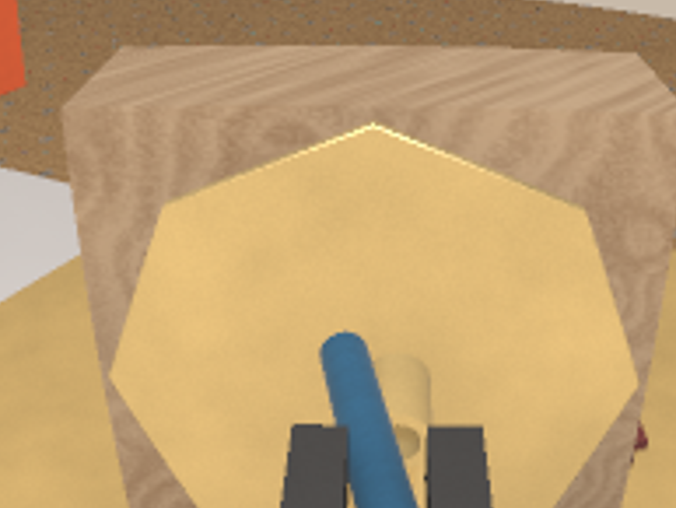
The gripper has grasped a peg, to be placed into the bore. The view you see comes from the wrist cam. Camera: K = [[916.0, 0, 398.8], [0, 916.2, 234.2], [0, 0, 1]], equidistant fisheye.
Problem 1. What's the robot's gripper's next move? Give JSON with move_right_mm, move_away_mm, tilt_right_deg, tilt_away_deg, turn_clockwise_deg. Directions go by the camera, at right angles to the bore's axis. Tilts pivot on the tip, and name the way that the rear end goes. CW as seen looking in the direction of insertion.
{"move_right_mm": 10.3, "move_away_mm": 36.6, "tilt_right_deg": -11, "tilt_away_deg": 0, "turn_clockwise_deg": 0}

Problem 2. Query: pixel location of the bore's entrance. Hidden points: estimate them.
(397, 443)

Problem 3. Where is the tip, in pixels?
(343, 352)

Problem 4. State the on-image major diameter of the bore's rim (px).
47 px

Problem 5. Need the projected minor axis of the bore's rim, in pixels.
36 px

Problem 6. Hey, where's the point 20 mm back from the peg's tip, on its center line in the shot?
(364, 428)

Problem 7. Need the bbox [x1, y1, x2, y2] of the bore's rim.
[374, 424, 421, 460]

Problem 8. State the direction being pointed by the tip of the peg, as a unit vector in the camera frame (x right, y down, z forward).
[-0.20, -0.44, 0.87]

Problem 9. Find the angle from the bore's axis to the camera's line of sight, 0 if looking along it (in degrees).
40 degrees

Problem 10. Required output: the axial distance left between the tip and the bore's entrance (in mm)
21.7 mm

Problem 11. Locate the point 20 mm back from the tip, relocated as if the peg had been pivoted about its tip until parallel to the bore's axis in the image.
(337, 429)

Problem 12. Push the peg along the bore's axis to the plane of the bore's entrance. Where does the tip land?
(349, 286)
